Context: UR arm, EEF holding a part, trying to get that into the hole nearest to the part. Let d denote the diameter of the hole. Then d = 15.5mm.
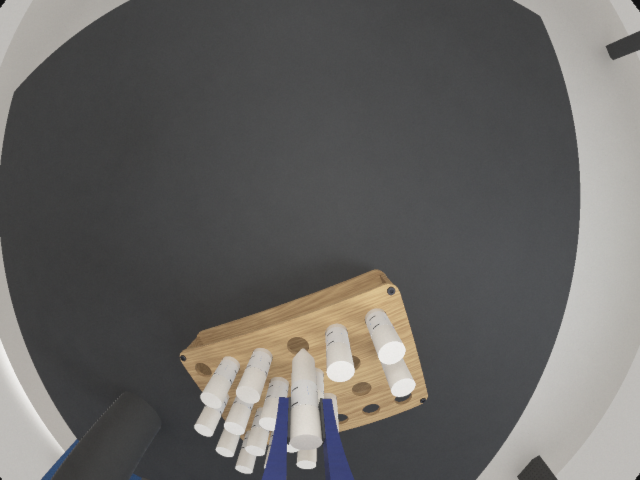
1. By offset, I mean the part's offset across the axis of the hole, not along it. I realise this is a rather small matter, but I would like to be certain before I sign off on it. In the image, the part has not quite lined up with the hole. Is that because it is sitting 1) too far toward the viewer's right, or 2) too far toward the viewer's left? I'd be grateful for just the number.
1

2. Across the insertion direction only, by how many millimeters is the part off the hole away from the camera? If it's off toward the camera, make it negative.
+2.8 mm

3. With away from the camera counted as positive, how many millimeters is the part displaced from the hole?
2.8 mm

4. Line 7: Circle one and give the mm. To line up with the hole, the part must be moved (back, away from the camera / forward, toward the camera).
Forward, toward the camera, 2.8 mm

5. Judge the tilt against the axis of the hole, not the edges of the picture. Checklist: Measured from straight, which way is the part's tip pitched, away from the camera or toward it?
The tip is pitched 1.9° toward the camera.

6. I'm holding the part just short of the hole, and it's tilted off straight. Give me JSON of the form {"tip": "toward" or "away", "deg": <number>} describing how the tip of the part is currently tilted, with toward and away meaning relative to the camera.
{"tip": "toward", "deg": 1.9}

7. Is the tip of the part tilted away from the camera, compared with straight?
No

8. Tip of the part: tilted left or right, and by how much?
Left by 4.8°

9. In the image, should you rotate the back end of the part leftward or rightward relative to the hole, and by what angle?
Leftward, 4.8°

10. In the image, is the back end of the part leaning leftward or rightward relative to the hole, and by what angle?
Rightward, 4.8°
